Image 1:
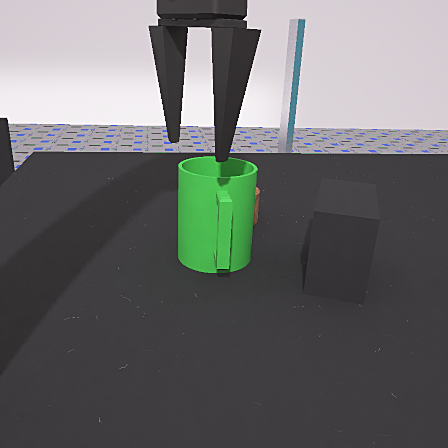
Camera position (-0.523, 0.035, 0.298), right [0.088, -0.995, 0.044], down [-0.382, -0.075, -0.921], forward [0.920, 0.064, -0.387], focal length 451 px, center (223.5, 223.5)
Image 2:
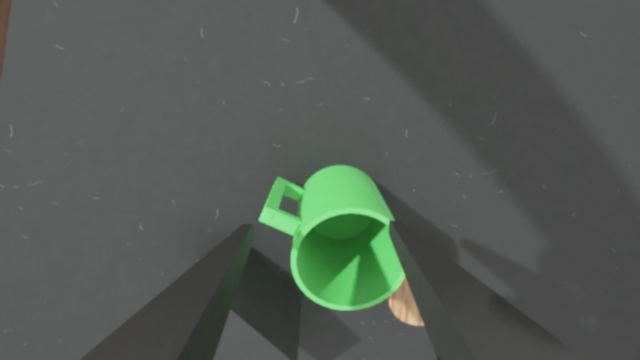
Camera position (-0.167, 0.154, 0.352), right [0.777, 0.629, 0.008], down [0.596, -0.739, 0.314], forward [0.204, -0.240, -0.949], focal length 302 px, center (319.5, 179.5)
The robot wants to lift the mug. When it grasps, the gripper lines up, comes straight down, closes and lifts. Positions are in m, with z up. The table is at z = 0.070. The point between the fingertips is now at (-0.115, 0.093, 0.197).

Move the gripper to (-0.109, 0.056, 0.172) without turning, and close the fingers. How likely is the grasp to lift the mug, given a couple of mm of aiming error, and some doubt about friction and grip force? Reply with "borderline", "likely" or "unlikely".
borderline

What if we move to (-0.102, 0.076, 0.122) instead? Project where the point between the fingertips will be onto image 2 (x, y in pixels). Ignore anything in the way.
(318, 209)

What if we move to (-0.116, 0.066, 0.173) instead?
(293, 239)

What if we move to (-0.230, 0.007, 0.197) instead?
(64, 220)

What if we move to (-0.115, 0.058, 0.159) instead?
(289, 238)

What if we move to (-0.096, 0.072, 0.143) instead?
(322, 228)

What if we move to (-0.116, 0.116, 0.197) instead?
(345, 196)

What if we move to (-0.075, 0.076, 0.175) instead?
(351, 264)

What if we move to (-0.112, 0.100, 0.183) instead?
(331, 212)
